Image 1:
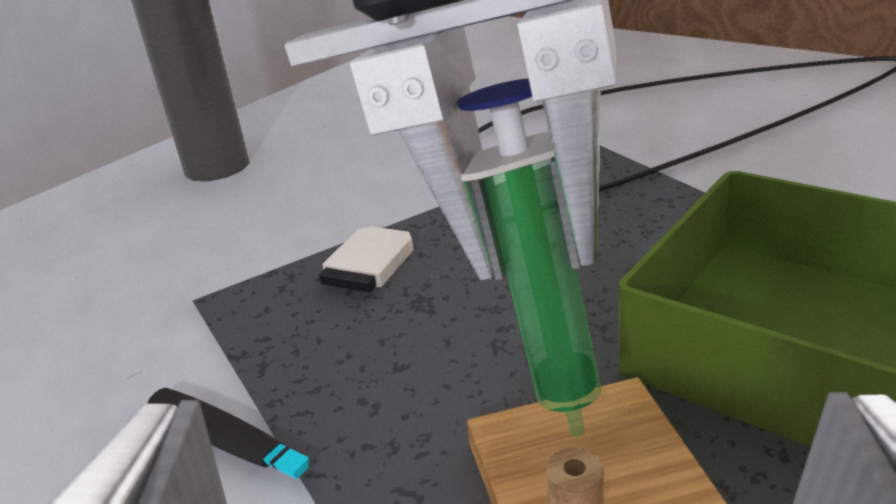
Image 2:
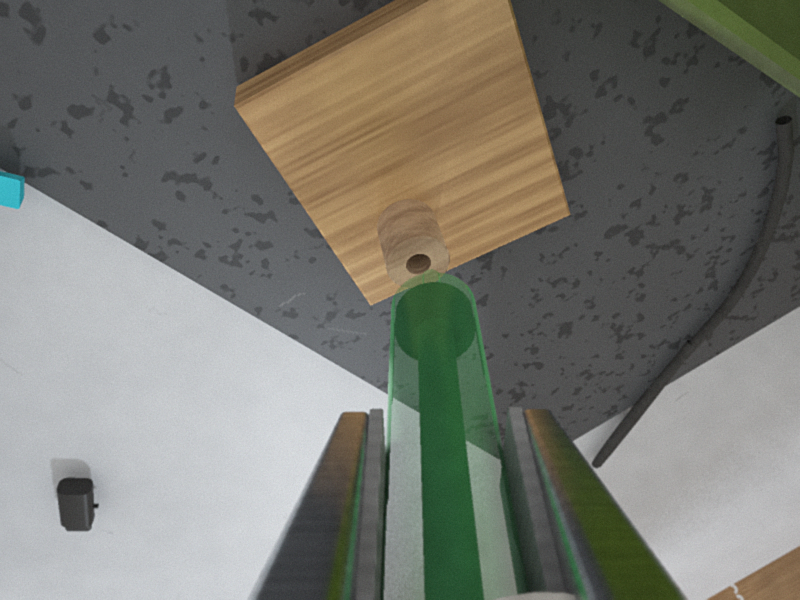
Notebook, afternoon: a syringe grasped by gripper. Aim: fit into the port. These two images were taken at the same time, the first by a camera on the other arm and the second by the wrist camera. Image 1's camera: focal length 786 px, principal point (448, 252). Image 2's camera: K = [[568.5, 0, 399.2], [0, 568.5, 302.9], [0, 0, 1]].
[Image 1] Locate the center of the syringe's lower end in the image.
(577, 432)
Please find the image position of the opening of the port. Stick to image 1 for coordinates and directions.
(574, 467)
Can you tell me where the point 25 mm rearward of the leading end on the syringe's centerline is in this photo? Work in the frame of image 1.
(560, 356)
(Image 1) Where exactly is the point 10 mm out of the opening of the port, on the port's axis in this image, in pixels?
(573, 442)
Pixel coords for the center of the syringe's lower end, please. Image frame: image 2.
(431, 276)
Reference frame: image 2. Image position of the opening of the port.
(418, 264)
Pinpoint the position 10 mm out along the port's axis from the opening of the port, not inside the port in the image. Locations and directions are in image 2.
(426, 289)
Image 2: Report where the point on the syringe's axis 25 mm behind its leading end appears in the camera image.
(435, 342)
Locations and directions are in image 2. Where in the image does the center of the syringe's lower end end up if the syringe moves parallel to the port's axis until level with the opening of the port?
(422, 251)
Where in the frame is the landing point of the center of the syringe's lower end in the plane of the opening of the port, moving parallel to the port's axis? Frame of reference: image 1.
(578, 457)
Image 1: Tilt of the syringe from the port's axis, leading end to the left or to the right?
right
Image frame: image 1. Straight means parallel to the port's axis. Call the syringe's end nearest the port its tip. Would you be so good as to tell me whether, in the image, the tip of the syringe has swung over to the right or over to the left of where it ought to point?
It has swung 9° over to the right.
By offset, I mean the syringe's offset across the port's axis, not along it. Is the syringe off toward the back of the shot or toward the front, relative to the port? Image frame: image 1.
Toward the back
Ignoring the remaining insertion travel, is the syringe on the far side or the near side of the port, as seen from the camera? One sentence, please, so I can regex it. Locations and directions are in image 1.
It is on the far side.
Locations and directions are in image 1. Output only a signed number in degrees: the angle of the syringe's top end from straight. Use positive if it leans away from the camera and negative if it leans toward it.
9
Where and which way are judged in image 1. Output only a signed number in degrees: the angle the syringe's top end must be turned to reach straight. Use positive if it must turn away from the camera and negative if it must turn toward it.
-9
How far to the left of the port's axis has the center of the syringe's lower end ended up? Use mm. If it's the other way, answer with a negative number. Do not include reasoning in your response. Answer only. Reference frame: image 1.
-1
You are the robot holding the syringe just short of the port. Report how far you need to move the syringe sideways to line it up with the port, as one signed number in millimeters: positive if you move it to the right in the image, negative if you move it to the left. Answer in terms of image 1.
-1 mm
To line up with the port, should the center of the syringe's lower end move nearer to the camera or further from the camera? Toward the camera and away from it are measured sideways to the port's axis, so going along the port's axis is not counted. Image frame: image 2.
further
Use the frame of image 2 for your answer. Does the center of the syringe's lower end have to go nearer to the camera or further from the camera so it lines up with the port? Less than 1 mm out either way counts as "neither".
further
